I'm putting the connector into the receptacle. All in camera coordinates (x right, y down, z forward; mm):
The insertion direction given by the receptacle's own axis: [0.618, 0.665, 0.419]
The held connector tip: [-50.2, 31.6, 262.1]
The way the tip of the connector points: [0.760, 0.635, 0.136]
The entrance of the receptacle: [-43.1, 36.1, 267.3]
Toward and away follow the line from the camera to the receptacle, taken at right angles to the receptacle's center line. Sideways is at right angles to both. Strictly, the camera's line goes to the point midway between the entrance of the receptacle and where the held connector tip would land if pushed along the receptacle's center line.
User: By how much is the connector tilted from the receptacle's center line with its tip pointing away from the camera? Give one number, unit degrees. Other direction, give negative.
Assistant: -18.0

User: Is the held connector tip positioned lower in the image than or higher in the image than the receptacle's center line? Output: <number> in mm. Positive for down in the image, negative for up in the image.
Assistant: 2

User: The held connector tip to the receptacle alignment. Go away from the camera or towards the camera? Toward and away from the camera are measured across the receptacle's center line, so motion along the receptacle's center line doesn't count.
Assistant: Away
